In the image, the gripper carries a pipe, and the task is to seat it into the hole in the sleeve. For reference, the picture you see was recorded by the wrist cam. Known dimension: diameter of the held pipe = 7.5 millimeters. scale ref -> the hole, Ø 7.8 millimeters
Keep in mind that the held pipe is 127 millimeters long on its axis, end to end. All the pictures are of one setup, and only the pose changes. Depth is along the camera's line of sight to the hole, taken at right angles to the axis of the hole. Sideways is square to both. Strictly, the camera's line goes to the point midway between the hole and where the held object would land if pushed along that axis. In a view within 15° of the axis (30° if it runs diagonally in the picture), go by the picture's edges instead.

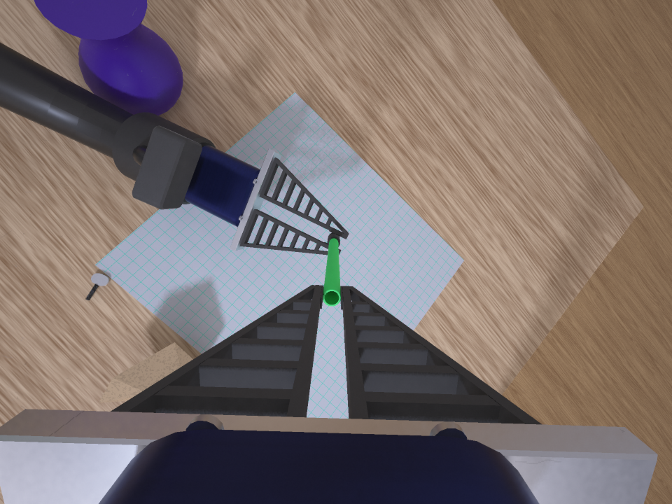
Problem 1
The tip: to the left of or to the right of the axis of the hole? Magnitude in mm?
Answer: 0.0 mm
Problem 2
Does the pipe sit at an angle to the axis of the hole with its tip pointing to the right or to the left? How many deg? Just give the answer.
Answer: 0.0°
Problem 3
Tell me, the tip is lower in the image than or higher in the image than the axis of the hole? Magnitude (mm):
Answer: 0.0 mm

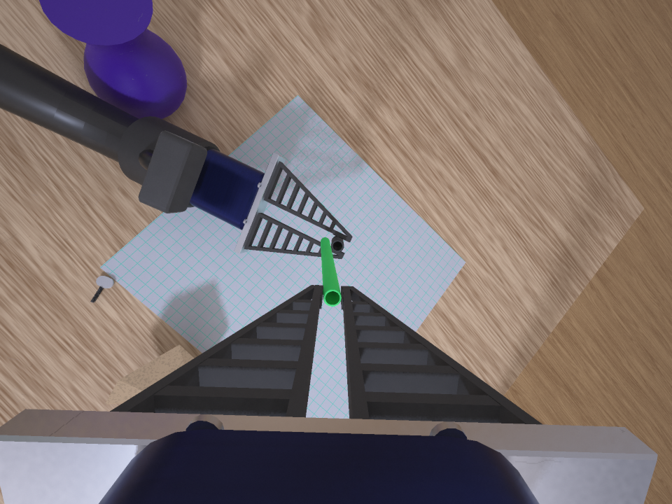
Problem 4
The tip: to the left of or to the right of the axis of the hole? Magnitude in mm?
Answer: Left, 10.2 mm
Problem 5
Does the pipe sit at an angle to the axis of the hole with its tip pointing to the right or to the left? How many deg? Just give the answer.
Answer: Left, 3.3°
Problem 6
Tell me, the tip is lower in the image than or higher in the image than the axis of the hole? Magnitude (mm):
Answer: Higher, 4.0 mm

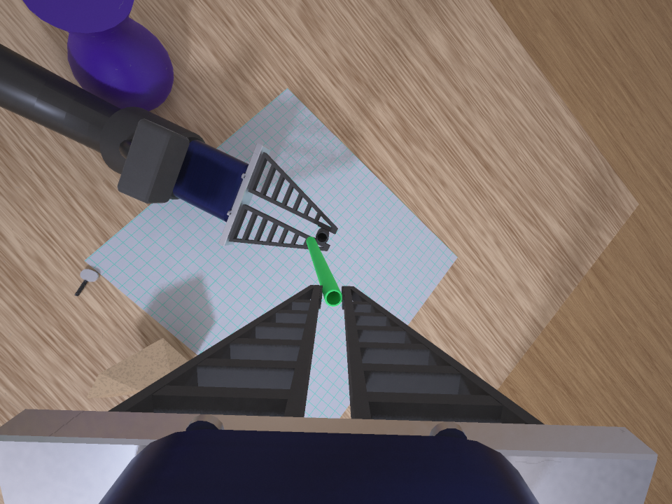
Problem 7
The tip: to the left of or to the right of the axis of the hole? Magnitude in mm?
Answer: Left, 9.2 mm
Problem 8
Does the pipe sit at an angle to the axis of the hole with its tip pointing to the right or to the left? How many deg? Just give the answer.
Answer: Left, 8.8°
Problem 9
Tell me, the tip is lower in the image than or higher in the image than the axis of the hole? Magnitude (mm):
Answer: Lower, 2.6 mm

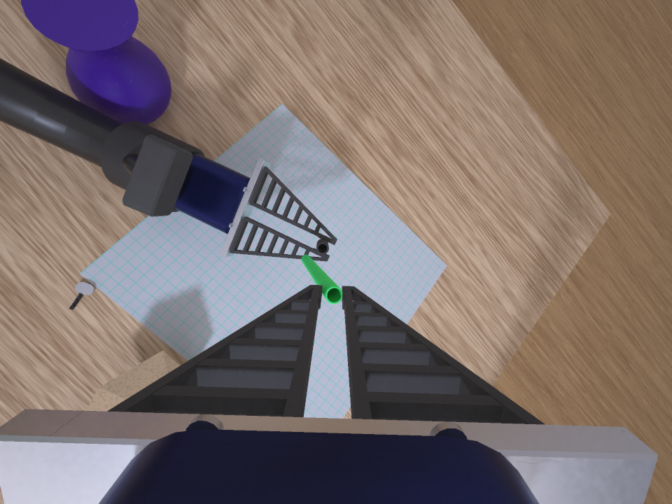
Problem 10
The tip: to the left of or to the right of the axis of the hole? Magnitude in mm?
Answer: Left, 13.9 mm
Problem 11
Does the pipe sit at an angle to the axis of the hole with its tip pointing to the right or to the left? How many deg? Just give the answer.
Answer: Left, 8.0°
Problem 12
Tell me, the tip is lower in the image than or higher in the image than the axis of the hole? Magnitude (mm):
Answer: Lower, 7.3 mm

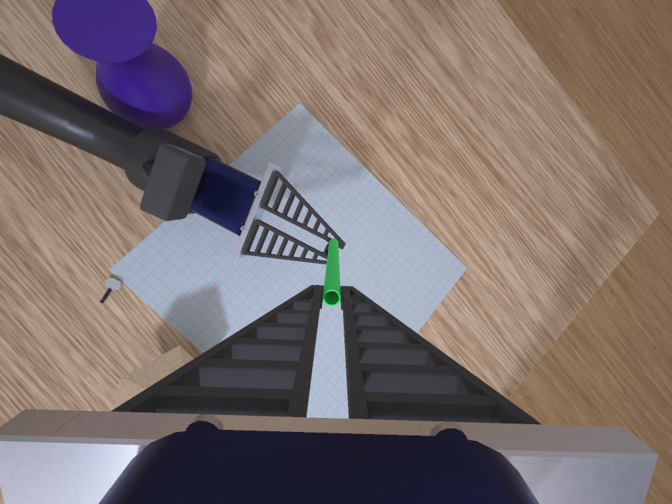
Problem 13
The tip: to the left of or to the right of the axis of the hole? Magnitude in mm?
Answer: Right, 3.6 mm
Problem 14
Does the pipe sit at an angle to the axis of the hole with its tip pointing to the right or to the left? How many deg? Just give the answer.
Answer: Left, 2.7°
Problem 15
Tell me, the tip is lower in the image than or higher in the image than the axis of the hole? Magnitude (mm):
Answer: Higher, 10.0 mm

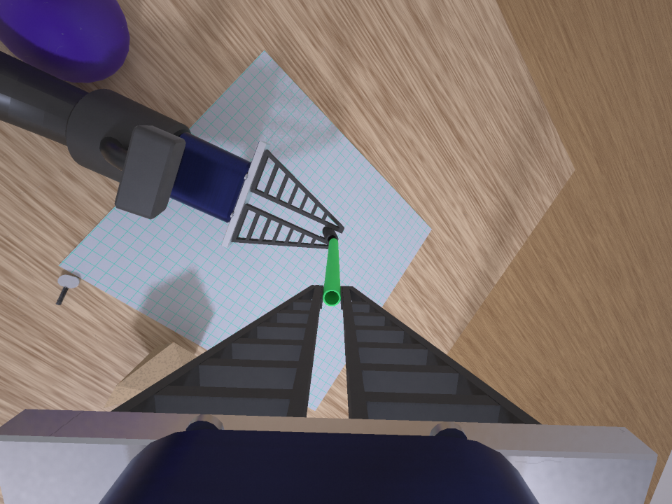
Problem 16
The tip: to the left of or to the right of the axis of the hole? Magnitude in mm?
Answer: 0.0 mm
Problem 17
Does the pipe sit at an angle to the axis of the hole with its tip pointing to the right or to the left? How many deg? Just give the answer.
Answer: Right, 4.7°
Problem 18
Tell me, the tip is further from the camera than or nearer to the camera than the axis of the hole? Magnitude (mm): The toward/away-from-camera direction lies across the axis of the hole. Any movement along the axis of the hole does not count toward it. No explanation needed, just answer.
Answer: Further, 0.1 mm

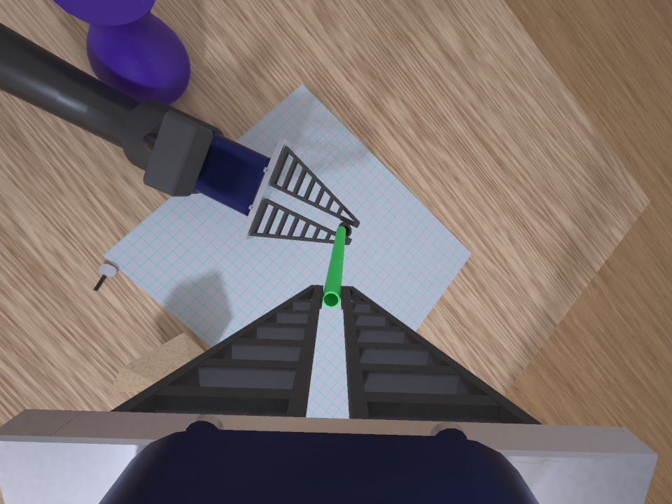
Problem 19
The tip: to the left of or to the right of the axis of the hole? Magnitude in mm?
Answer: Left, 3.2 mm
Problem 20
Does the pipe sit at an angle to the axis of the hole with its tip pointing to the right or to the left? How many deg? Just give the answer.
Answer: Right, 2.9°
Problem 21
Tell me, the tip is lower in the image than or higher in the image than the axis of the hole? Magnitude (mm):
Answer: Higher, 0.6 mm

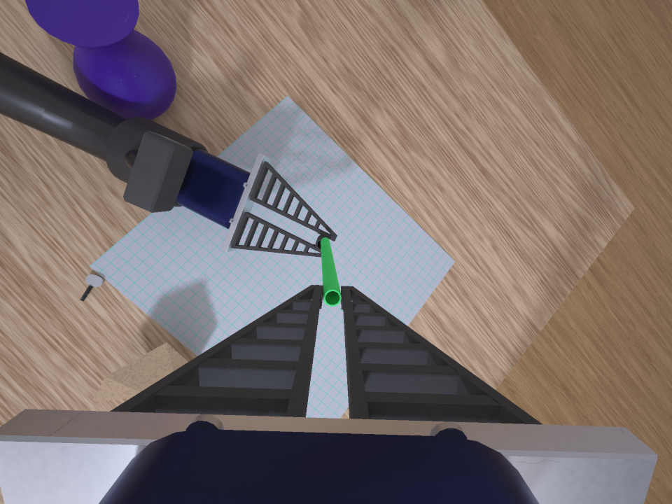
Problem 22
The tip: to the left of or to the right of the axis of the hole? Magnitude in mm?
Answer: Right, 3.1 mm
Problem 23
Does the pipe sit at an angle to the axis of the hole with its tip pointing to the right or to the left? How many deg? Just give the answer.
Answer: Left, 3.3°
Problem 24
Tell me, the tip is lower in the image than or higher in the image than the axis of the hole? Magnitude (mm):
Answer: Higher, 3.5 mm
